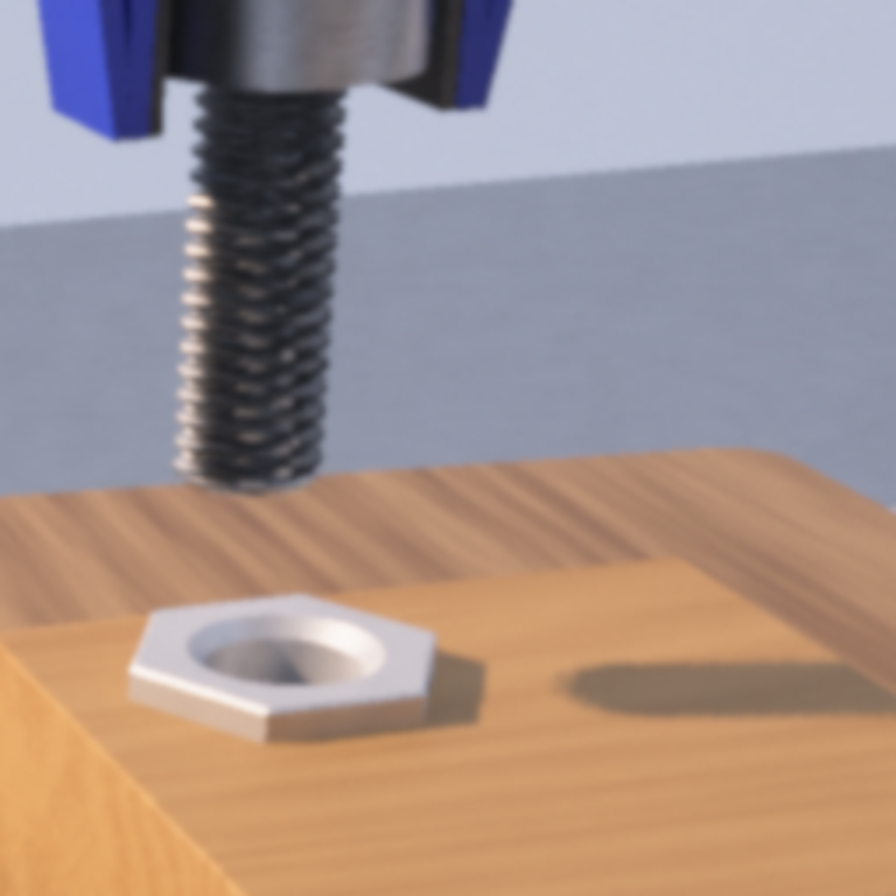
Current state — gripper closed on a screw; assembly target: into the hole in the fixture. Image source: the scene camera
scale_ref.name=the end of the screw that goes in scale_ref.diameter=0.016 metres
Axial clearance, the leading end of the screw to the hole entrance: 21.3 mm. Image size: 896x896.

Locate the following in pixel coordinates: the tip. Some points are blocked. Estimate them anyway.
[246, 474]
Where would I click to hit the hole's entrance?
[285, 649]
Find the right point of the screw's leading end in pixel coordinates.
[316, 477]
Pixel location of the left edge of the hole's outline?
[204, 645]
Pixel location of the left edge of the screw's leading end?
[177, 471]
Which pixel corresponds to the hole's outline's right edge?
[366, 653]
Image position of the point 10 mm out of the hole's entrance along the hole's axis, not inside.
[291, 563]
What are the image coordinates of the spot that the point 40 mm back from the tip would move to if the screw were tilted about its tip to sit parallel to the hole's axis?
[270, 96]
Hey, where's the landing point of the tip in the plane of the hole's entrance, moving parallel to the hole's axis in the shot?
[235, 661]
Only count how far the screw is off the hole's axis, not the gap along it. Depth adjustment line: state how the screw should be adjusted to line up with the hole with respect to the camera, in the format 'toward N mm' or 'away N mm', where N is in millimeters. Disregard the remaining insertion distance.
away 4.3 mm
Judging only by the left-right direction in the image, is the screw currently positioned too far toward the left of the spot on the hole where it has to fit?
Yes
